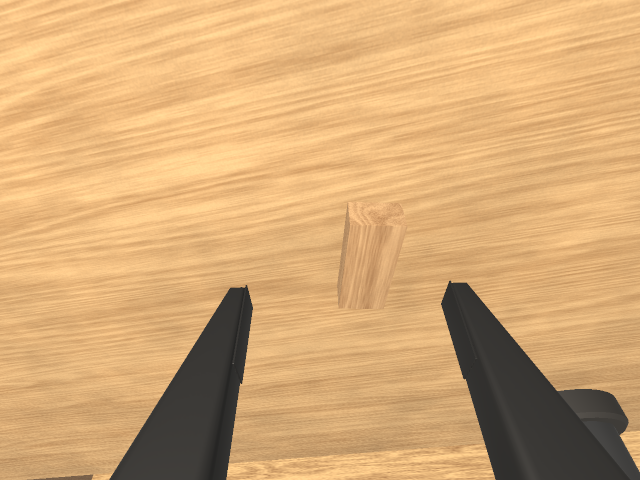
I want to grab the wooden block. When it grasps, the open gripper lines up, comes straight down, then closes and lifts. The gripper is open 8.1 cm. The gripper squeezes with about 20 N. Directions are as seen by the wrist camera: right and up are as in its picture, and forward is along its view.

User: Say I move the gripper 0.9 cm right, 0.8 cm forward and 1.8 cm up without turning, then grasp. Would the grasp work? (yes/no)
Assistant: yes
